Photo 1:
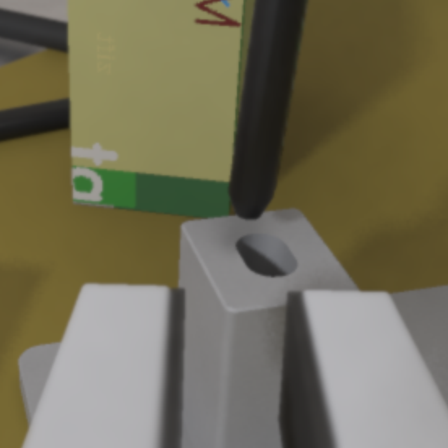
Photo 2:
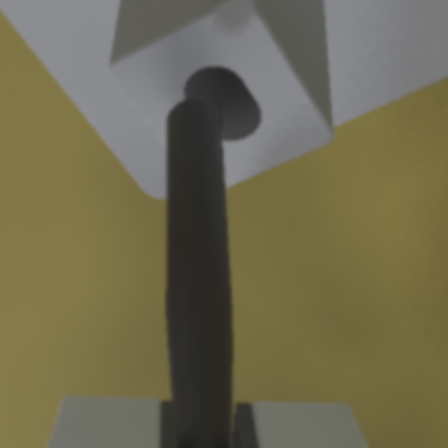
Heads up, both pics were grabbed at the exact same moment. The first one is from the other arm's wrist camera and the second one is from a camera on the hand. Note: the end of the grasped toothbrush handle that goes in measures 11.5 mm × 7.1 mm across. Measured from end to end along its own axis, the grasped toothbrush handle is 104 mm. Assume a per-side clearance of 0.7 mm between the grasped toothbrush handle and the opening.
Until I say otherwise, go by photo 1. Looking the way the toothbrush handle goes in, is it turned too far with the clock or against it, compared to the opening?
With it

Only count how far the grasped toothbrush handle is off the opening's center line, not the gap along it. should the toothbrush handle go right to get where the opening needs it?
yes

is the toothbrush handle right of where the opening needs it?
no

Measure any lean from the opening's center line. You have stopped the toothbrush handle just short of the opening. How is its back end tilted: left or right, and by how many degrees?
Right, 4°

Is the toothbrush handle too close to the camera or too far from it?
Too far

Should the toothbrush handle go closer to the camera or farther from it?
Closer

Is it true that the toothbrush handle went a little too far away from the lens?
Yes
